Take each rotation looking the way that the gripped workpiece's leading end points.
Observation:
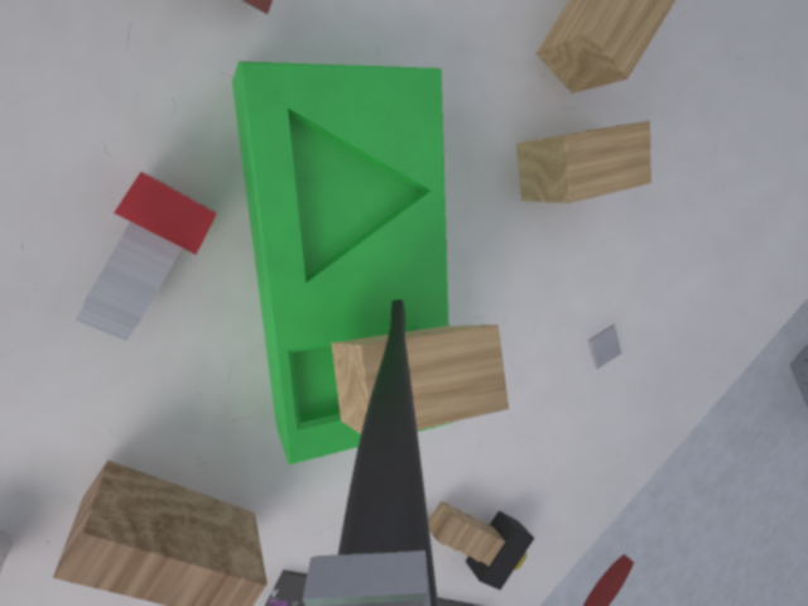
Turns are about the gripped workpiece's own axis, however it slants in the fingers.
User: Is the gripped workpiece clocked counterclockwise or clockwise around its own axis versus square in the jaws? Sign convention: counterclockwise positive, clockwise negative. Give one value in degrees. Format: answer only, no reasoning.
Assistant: -10

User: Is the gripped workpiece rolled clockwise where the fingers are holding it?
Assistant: Yes
